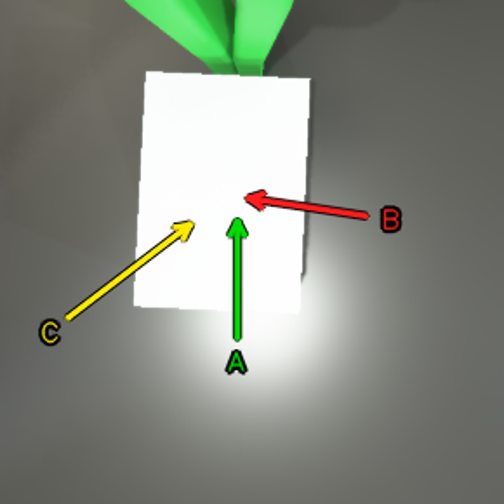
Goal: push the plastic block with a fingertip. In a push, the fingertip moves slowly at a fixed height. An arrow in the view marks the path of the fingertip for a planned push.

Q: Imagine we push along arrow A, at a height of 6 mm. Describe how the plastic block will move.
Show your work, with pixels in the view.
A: The push goes from [237, 338] to [237, 221].
In the view, it goes mostly up.
The center of mass is at [231, 195]. Projected to the push's height, it's at [236, 196].
The push's line passes through the center of mass.
Pushing up, through the center of mass, slides it with almost no turn.
Answer: It slides along with almost no turn.
